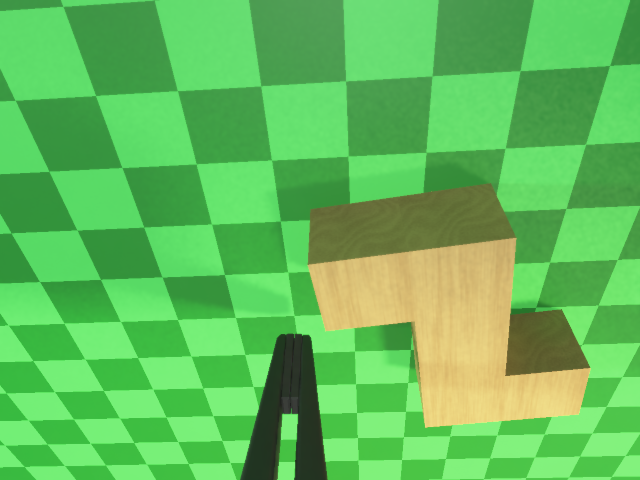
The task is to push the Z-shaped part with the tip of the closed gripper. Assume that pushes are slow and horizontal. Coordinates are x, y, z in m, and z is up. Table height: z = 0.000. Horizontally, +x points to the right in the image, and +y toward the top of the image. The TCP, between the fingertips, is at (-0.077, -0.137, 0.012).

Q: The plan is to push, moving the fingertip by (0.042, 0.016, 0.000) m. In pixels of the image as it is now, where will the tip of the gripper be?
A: (446, 303)

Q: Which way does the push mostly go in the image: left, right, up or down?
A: right

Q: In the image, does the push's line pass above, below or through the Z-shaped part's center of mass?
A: Above it

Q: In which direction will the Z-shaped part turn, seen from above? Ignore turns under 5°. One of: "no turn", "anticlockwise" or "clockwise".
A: clockwise

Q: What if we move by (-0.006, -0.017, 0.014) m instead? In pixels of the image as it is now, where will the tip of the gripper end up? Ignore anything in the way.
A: (272, 415)

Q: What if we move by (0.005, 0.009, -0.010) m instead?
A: (312, 294)

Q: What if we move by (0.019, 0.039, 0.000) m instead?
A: (367, 238)
